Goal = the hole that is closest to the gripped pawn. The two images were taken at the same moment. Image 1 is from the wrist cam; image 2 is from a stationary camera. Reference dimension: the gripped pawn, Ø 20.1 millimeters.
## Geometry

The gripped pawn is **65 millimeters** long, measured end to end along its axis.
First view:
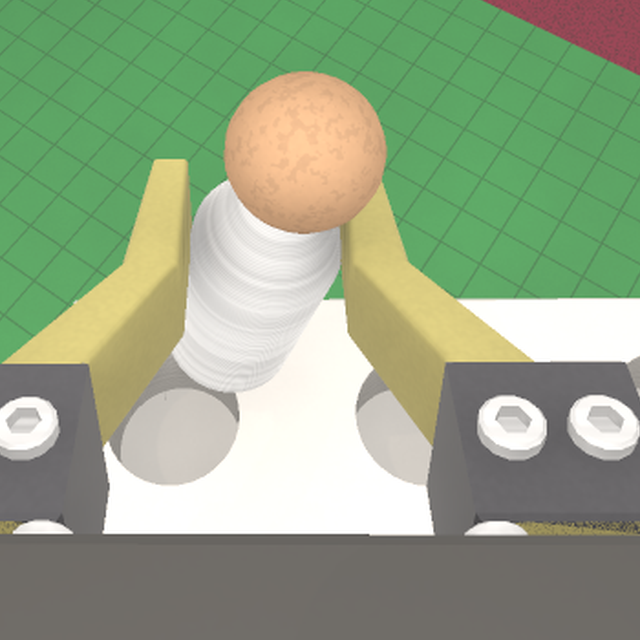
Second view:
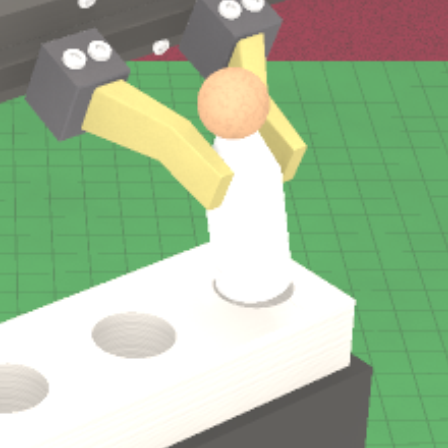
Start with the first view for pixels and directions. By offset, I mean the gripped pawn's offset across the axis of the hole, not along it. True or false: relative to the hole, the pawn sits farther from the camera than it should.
True

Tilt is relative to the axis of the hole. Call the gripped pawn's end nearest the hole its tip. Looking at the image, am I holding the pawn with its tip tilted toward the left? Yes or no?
Yes

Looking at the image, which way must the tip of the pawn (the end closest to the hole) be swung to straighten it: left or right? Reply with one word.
right

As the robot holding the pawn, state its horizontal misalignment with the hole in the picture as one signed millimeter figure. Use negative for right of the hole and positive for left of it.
-12 mm

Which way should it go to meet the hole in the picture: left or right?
Left

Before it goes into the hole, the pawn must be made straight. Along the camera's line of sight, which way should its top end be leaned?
Away from the camera

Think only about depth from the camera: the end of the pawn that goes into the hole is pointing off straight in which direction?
Away from the camera

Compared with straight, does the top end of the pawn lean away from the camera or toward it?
toward
